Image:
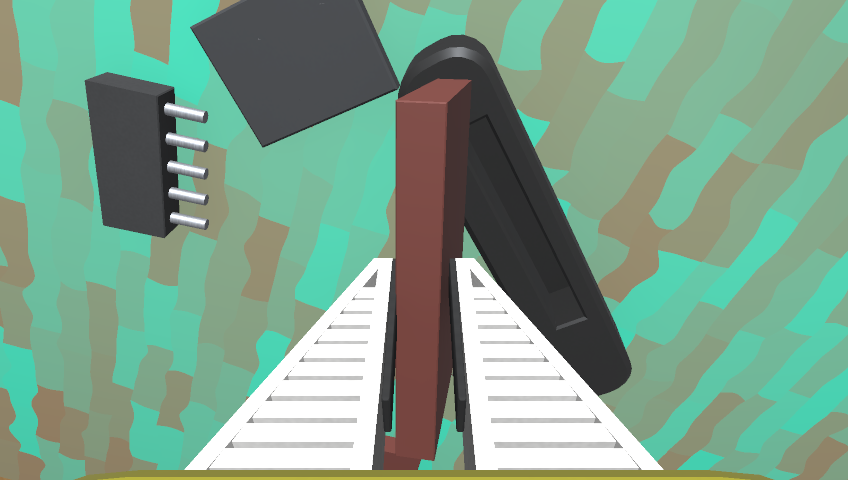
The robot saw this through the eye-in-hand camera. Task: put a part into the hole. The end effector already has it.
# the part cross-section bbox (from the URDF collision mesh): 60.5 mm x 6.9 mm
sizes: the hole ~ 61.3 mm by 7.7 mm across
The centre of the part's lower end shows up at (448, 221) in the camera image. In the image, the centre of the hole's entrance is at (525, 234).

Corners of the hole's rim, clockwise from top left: (454, 133), (485, 117), (584, 318), (557, 327)
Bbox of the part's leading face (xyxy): [429, 78, 471, 339]
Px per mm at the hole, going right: 4.1
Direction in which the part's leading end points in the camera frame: [0.17, -0.36, 0.92]
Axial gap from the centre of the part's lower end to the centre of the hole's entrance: 10.1 mm
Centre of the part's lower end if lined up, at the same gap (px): (529, 255)
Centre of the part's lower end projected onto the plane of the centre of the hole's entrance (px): (449, 201)
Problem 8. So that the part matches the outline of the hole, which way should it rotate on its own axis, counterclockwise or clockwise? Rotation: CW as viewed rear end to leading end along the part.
Counterclockwise
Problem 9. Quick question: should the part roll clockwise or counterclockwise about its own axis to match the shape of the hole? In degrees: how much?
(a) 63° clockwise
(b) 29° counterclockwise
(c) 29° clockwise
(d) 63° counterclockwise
b
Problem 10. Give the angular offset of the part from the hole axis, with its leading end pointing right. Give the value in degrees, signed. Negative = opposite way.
+4
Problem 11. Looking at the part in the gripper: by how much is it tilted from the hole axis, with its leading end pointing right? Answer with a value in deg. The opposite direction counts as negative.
+4
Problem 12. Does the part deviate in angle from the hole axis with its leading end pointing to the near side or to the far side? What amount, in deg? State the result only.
9° to the far side
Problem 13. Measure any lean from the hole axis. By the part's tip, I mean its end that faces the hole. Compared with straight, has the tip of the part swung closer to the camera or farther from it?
farther
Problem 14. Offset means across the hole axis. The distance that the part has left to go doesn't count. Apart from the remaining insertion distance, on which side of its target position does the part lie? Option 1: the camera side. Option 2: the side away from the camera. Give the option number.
1
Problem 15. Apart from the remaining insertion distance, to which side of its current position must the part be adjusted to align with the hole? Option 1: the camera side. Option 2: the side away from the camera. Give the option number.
2
